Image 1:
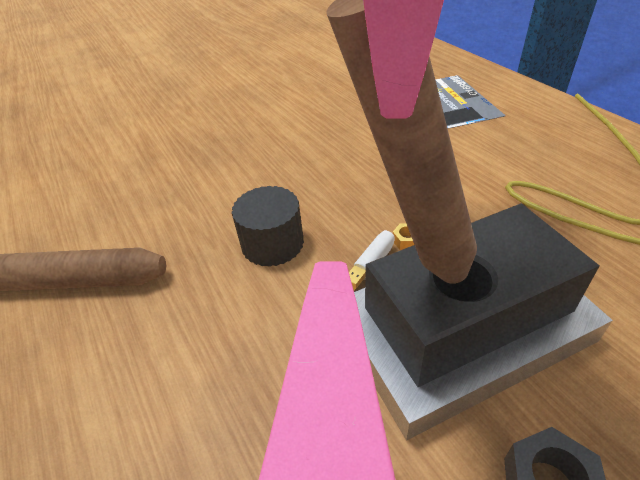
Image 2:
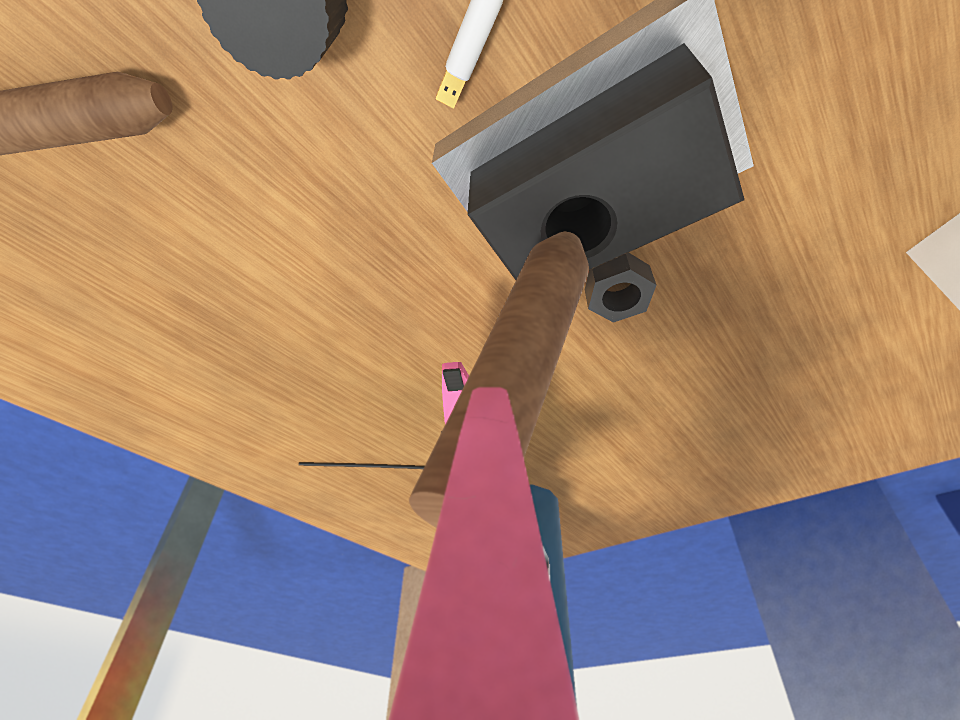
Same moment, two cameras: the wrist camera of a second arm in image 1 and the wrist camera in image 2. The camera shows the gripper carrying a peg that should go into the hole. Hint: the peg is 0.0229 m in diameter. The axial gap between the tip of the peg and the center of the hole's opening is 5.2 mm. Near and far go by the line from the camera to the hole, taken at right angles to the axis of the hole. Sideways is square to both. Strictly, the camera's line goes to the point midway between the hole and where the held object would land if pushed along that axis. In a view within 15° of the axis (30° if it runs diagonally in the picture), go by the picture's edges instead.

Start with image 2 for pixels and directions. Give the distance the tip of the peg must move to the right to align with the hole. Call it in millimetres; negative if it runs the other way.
5.4

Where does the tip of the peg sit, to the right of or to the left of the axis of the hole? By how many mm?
5.4 mm left

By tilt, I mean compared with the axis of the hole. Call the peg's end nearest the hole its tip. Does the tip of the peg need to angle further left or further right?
Further left

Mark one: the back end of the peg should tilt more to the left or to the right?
right

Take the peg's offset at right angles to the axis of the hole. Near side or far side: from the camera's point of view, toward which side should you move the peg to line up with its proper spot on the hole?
Near side

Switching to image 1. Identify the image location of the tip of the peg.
(454, 272)

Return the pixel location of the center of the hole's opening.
(463, 275)

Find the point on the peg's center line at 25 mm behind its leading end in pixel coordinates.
(441, 232)

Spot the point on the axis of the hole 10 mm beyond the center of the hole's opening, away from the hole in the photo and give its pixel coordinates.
(466, 259)

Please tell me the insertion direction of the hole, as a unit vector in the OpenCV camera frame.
[0.07, 0.71, 0.70]

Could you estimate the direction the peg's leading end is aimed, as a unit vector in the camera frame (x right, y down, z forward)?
[0.39, 0.67, 0.63]

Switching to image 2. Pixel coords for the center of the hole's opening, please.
(578, 229)

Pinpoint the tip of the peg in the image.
(566, 244)

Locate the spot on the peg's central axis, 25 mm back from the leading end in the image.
(549, 285)

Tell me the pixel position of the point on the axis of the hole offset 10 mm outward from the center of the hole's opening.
(581, 244)

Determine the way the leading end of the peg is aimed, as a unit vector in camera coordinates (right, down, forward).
[0.35, -0.71, 0.61]

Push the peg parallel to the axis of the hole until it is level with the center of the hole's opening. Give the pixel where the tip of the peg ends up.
(565, 236)

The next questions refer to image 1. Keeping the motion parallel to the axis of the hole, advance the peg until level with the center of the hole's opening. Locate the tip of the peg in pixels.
(452, 280)
